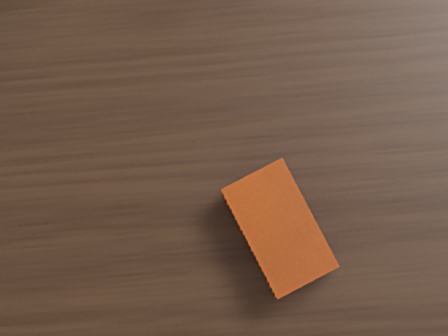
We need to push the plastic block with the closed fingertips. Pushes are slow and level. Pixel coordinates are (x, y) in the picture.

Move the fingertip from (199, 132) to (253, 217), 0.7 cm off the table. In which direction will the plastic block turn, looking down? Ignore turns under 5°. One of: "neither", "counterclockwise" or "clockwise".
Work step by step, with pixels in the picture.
In the picture, it goes mostly down.
The center of mass is at (279, 229).
The push's line passes left of the center of mass.
Pushing down, left of the center of mass, turns it counterclockwise.
Answer: counterclockwise
